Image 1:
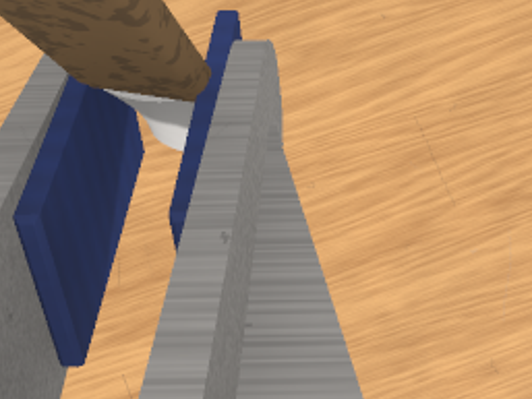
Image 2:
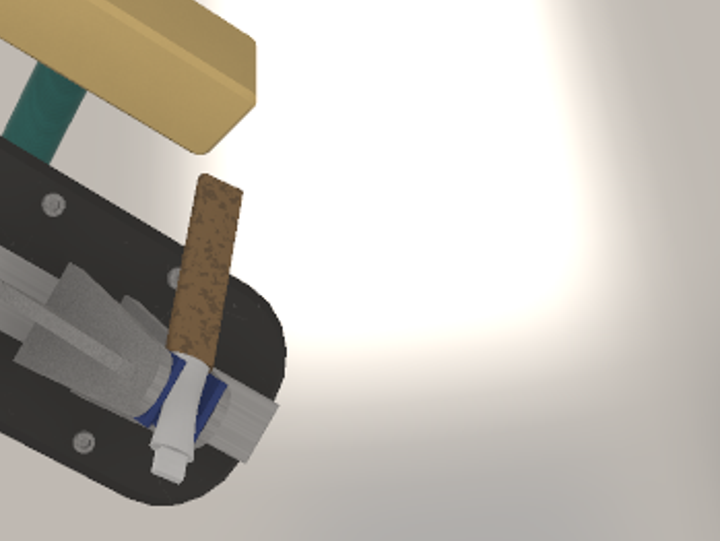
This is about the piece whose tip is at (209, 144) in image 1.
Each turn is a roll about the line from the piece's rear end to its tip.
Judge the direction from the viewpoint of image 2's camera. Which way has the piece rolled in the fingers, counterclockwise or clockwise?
counterclockwise
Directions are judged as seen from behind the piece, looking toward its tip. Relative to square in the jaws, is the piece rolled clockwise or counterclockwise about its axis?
clockwise
